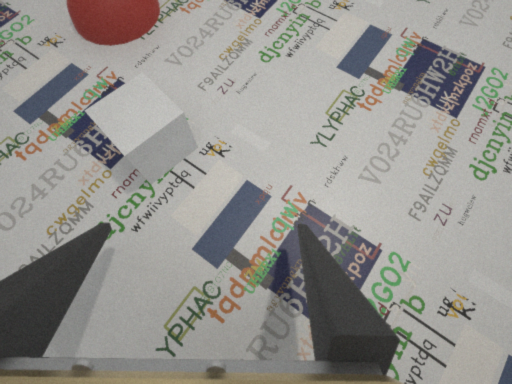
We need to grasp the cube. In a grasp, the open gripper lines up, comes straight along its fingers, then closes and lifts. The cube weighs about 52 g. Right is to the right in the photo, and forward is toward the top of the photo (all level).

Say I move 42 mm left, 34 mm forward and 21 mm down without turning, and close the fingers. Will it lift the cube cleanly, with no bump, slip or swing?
No
